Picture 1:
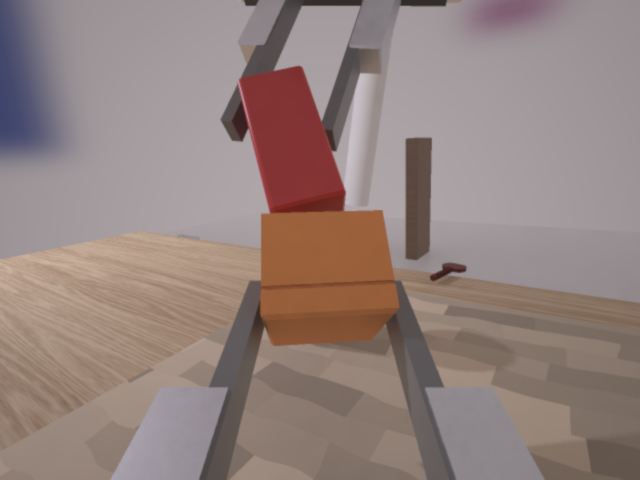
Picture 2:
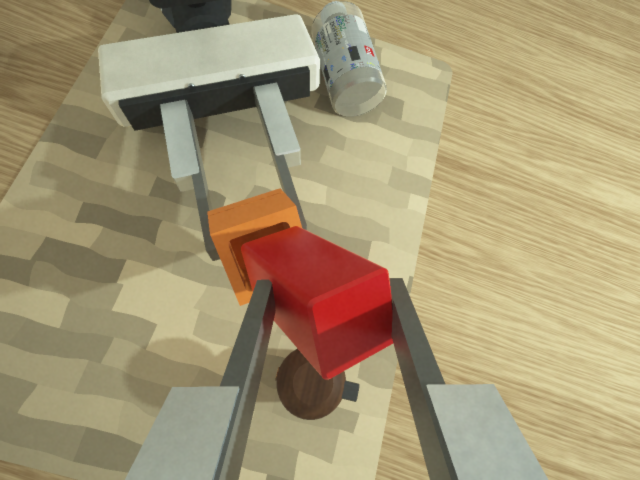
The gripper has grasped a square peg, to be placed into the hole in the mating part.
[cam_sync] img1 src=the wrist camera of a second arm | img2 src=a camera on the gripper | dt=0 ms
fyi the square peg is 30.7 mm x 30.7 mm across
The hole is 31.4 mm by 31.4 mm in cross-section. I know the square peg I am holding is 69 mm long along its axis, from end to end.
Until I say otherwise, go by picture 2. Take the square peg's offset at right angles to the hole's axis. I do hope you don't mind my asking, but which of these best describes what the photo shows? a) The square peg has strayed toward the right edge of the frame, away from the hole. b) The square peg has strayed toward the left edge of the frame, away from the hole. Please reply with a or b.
a

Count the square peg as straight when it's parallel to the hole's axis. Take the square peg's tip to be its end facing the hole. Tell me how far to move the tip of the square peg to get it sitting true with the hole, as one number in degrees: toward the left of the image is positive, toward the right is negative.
-12°

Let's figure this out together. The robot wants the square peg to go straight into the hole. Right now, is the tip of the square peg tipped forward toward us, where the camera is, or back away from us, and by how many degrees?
Back away from us, 3 degrees.

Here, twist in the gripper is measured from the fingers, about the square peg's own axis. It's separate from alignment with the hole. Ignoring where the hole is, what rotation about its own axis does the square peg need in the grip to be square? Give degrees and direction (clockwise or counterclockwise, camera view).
10° clockwise

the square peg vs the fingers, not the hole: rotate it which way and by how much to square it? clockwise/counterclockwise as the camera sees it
clockwise, 10°

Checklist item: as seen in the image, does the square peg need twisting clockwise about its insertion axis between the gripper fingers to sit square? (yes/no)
Yes

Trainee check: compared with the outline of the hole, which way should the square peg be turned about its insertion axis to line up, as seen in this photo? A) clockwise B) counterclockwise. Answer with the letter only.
B

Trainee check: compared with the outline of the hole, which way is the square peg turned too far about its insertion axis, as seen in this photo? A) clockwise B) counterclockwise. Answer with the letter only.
A

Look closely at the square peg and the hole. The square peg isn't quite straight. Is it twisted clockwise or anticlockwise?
clockwise
